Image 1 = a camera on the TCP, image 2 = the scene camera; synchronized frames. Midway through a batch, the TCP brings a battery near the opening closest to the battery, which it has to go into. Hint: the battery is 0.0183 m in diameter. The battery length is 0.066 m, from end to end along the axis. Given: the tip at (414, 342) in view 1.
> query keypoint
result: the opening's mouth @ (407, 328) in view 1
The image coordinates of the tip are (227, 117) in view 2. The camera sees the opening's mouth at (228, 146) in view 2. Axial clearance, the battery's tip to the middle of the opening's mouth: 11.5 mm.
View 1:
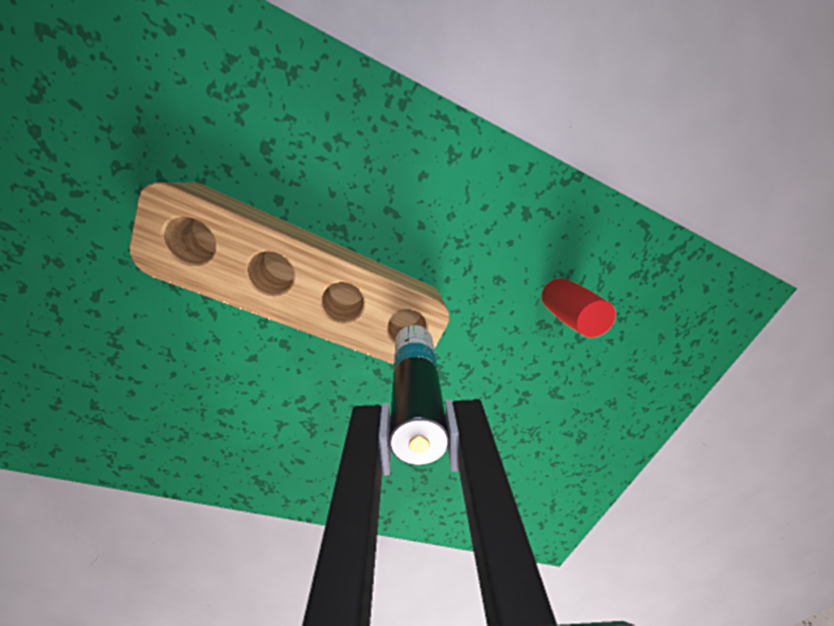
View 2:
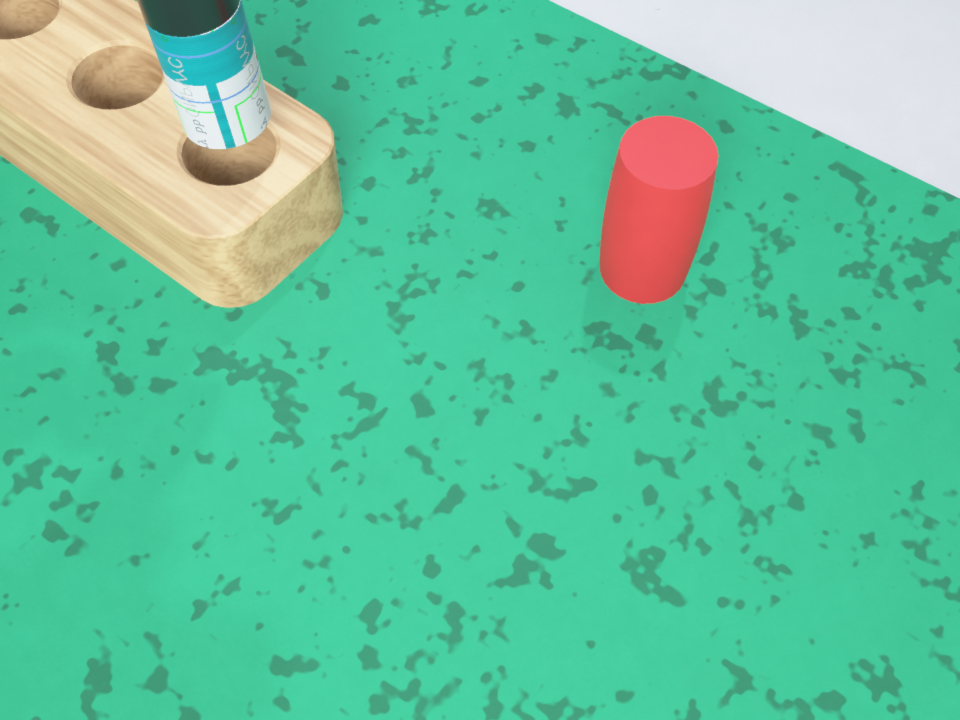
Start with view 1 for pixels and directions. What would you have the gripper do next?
Tilt the battery's tail end 4 degrees right, pivoting on its tip. Shift the battery 2.0 mm left and 2.5 mm to the near side. Then push it straight in.
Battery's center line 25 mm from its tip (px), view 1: (415, 370)
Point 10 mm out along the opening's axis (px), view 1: (409, 336)
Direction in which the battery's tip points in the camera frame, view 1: [-0.03, -0.38, 0.92]
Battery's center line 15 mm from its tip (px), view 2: (209, 62)
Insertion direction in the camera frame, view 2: [-0.02, 0.54, 0.84]
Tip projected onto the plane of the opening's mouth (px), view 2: (235, 156)
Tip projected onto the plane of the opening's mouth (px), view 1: (412, 331)

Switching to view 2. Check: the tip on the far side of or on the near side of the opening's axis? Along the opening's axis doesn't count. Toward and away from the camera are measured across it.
Near side

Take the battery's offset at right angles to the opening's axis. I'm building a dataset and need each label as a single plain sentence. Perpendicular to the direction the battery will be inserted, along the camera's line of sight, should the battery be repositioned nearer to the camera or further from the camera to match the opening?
It should be repositioned further from the camera.
